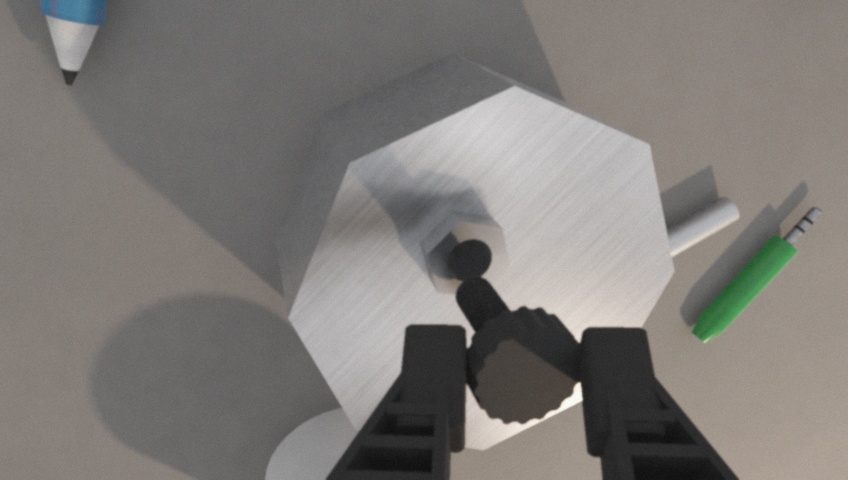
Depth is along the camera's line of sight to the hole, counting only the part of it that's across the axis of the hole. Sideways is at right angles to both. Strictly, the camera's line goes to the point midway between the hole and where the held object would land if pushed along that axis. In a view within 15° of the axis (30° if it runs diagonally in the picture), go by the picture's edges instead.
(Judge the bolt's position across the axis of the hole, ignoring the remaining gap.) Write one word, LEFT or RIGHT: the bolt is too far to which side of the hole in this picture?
LEFT

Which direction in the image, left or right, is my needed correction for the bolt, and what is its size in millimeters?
Right, 3.2 mm

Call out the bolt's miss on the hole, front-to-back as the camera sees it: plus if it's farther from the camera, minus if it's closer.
+4.6 mm
